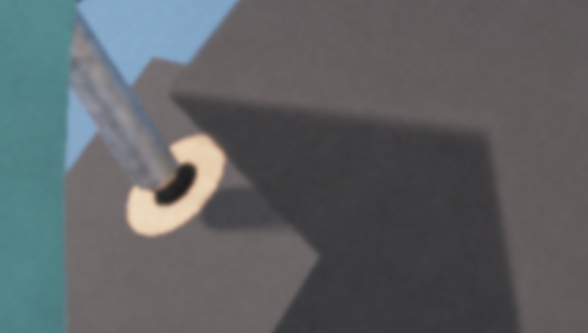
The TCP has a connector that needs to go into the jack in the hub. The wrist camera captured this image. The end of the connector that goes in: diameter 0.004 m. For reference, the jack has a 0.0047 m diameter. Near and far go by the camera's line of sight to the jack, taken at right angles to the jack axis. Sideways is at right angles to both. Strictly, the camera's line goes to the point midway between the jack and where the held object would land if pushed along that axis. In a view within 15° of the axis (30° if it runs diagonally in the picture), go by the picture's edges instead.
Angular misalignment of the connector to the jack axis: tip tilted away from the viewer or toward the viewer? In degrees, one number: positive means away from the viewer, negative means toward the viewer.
-13
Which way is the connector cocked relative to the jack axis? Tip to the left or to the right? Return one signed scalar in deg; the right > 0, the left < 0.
-10
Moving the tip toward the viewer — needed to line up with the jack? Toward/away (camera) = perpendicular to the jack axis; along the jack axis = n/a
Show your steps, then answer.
Tip at (162, 180), jack at (175, 184)
Gap along the axis ≈ 3.1 mm
Pushed straight in, it lands at (183, 201)
Its miss has a component of 17.1 px toward the viewer
Scale that way ≈ 6.83 px/mm
Offset = 17.1 / 6.83 = 2.5 mm
Answer: no
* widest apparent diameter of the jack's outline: 56 px
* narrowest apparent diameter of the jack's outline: 31 px
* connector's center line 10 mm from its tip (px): (99, 86)
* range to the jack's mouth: 14.1 cm
